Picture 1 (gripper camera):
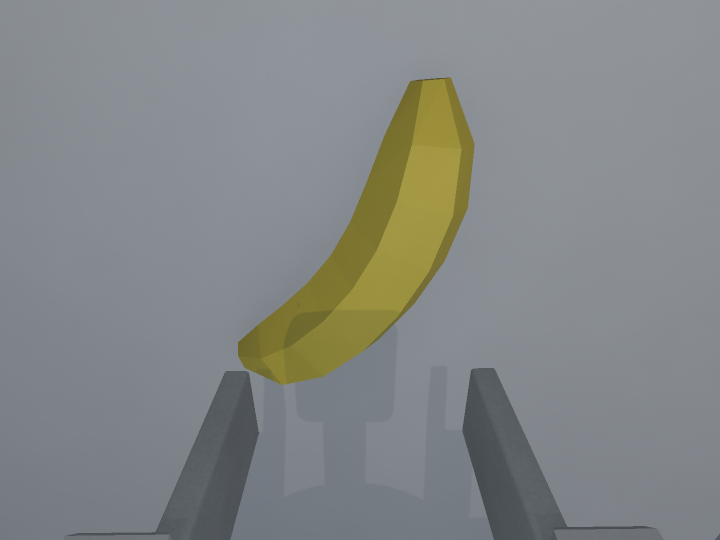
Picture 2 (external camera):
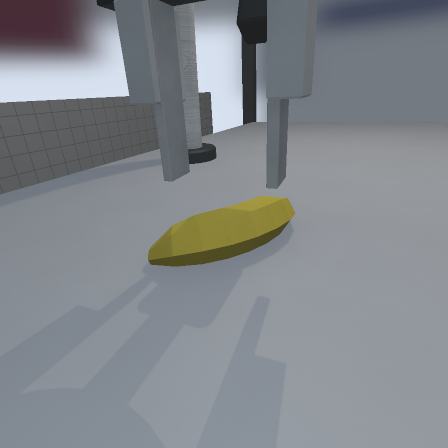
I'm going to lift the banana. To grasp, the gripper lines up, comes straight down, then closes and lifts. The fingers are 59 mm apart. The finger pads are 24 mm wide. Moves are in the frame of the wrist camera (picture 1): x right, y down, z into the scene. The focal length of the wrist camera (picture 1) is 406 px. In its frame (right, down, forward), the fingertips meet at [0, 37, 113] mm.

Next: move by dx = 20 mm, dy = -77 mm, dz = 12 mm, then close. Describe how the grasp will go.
It's held firmly, and lifts cleanly.

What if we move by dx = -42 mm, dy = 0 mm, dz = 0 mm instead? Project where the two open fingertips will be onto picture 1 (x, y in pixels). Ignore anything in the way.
[104, 403] and [316, 400]

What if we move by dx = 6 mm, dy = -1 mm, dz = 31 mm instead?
[292, 371] and [458, 369]
